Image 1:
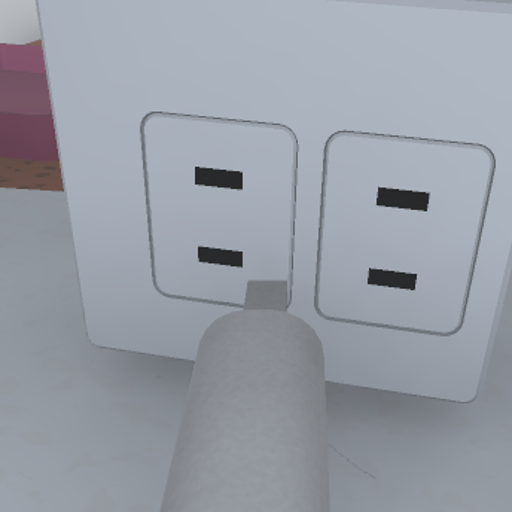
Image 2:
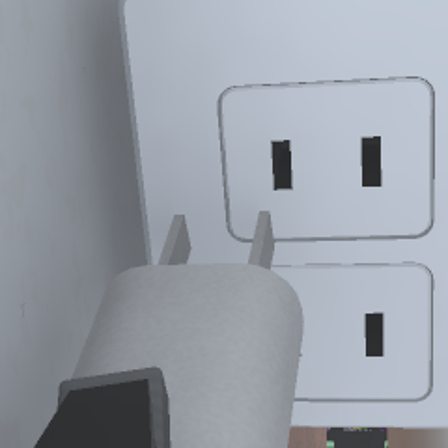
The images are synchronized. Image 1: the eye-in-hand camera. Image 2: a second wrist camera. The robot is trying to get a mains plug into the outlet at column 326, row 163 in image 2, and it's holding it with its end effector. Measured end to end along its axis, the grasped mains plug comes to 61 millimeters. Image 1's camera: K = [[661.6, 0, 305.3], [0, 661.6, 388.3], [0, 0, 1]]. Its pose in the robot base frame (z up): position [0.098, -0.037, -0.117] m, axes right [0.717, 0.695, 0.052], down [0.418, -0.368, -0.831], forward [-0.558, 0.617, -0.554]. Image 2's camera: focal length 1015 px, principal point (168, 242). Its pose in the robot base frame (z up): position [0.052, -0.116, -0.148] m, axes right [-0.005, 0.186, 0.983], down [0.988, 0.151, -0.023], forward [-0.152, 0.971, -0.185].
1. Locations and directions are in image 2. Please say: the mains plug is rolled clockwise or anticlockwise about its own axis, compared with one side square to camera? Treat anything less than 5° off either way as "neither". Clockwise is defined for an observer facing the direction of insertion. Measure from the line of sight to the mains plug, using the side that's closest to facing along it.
anticlockwise
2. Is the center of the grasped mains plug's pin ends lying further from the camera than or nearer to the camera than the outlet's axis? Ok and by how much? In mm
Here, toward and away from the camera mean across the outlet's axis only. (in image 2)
further, 11.9 mm
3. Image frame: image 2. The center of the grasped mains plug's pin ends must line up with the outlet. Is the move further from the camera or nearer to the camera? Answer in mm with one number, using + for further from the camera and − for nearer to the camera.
-11.9
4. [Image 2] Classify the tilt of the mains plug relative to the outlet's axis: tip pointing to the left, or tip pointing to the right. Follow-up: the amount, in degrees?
right, 1°
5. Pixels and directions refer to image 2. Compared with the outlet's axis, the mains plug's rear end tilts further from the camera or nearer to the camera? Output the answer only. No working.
further
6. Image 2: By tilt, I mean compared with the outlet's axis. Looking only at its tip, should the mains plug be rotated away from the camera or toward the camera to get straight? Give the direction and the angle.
Away from the camera, 12°
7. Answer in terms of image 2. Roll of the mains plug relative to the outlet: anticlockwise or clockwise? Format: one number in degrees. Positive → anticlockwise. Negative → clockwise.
3
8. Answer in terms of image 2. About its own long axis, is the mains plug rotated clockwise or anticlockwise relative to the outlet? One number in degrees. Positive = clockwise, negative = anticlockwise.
-3
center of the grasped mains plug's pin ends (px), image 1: (269, 317)
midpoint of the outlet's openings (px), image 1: (219, 218)
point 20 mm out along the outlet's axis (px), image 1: (173, 267)
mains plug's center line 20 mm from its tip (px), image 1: (262, 390)
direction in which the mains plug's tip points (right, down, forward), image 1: [0.00, -0.60, 0.80]
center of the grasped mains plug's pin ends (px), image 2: (224, 228)
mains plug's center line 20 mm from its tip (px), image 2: (202, 315)
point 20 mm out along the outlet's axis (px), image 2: (323, 217)
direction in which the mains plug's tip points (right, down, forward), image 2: [0.19, -0.58, 0.79]
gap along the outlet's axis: 2.0 mm
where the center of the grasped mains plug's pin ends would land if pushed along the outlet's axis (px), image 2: (226, 223)
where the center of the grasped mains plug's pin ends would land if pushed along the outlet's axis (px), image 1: (272, 312)
